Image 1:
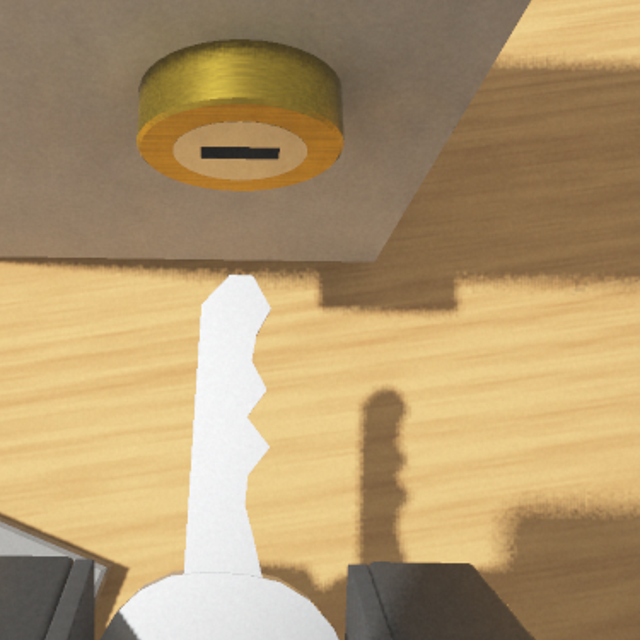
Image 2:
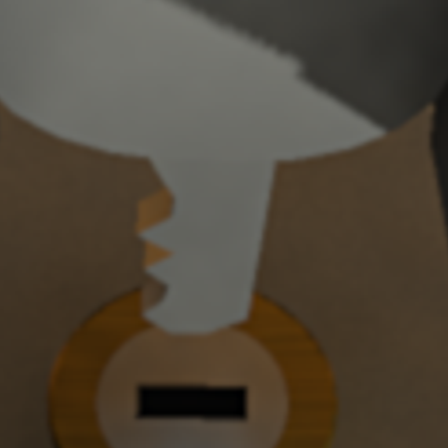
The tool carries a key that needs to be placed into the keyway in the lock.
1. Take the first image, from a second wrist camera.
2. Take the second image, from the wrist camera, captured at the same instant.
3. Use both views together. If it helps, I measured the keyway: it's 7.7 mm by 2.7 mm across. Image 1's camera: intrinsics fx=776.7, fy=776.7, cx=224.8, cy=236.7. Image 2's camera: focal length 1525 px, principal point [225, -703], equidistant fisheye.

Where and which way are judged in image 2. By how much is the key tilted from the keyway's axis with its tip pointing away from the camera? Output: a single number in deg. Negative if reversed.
-3
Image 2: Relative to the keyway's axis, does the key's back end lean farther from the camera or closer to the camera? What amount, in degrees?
3° farther
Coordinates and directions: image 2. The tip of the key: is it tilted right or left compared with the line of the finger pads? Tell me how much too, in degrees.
2° left
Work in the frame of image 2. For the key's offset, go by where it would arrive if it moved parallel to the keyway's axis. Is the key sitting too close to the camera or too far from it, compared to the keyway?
Too far
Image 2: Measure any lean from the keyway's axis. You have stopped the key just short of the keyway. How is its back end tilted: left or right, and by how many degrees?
Right, 2°
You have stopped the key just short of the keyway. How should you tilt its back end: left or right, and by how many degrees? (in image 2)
Left, 2°
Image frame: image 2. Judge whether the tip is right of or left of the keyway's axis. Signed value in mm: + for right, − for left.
-0.2
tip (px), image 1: [241, 278]
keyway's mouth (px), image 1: [239, 152]
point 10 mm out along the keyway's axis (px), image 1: [239, 249]
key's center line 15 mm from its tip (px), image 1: [232, 439]
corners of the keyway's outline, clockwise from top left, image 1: [200, 146], [280, 147], [278, 159], [201, 158]
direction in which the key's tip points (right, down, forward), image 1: [0.06, -0.96, 0.28]
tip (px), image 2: [187, 319]
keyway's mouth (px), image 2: [192, 402]
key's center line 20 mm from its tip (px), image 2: [200, 186]
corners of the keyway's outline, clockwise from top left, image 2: [136, 383], [248, 385], [248, 420], [135, 418]
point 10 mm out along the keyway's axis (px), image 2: [191, 362]
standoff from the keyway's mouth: 12.1 mm
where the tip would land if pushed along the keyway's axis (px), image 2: [188, 371]
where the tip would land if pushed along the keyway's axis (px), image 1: [242, 163]
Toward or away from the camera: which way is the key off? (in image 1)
Away from the camera
